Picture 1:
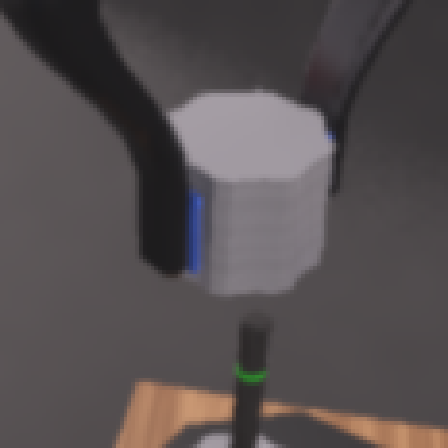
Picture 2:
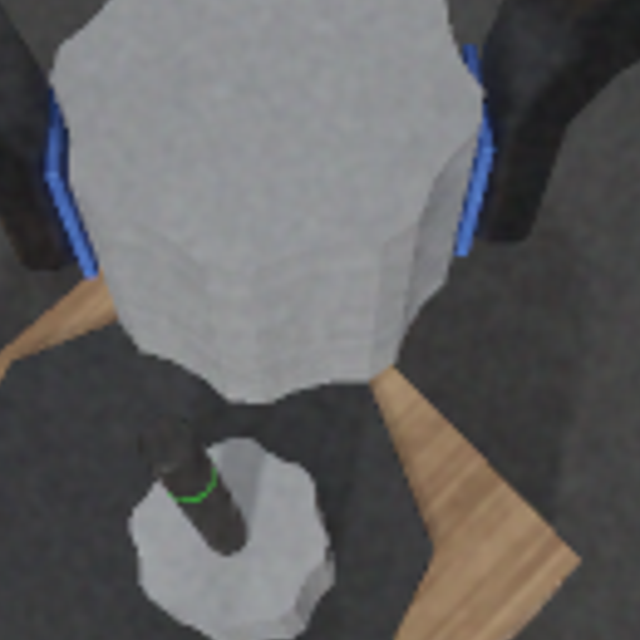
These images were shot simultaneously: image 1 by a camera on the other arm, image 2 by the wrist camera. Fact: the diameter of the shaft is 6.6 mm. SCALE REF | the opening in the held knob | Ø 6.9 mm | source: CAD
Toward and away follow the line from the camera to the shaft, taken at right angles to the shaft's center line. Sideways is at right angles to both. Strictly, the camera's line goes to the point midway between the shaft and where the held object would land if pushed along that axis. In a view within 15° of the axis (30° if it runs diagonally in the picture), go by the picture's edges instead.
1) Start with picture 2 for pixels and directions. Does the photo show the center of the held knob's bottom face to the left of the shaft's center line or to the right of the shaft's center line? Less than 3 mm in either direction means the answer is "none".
Right
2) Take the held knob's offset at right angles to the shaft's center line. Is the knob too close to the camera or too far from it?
Too far
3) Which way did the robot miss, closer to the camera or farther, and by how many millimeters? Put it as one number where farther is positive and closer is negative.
+2.3 mm
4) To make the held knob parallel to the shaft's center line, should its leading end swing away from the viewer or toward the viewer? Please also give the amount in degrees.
Away, 0.2 deg
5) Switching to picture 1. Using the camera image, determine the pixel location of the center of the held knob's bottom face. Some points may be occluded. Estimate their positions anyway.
(239, 245)
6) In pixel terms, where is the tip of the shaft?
(257, 319)
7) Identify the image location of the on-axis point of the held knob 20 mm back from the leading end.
(245, 152)
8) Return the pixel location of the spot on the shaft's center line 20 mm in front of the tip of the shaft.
(266, 239)
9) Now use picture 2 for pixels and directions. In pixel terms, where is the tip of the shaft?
(166, 440)
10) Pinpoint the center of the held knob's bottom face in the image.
(274, 245)
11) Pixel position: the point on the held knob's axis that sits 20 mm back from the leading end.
(266, 112)
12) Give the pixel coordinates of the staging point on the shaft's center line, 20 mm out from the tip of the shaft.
(125, 378)
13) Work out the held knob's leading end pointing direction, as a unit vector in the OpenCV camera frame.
[0.05, 0.24, 0.97]
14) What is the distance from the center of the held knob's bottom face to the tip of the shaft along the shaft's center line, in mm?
28.8 mm
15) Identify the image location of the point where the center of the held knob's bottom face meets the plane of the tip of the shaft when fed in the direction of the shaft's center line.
(301, 363)
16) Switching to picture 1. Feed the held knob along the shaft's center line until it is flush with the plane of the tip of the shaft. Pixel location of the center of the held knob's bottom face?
(227, 366)
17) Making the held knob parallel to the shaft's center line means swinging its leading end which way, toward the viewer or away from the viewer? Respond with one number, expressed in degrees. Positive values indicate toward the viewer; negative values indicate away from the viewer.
4.1
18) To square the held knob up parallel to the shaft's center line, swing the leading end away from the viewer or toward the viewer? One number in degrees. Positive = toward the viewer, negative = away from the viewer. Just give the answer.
4.1
